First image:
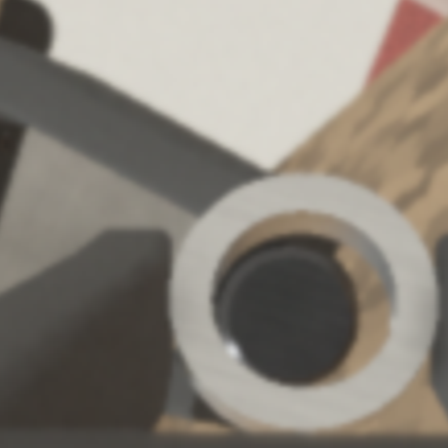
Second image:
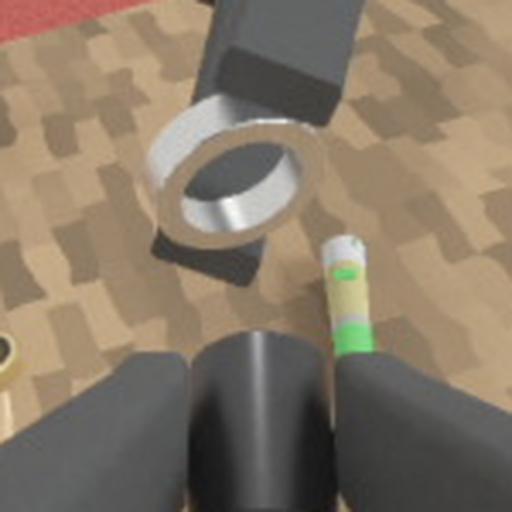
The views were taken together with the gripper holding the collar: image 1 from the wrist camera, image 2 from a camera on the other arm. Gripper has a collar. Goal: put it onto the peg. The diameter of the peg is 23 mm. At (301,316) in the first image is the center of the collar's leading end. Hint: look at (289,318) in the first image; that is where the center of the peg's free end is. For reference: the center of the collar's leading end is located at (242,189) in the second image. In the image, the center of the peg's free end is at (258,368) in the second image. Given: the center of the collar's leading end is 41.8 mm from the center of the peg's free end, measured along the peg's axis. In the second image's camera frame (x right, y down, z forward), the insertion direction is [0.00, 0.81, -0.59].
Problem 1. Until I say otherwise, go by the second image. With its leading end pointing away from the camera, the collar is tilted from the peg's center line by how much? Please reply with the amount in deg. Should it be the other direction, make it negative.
7
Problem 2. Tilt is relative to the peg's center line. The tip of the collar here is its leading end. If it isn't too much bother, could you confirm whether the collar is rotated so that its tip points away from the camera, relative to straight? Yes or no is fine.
Yes
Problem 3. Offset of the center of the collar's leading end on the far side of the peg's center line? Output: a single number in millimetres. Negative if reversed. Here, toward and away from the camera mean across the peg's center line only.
-0.5
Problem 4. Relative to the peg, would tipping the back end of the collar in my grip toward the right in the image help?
Yes
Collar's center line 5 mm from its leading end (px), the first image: (303,305)
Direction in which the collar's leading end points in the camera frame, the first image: [-0.01, 0.31, 0.95]
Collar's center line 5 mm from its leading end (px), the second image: (233,169)
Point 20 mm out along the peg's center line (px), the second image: (254,278)
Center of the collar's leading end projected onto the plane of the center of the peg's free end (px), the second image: (247,366)
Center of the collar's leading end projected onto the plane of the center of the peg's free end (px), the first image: (290,307)
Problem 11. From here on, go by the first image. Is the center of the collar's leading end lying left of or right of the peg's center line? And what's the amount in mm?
0.1 mm right
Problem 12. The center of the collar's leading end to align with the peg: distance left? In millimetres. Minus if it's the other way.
0.1
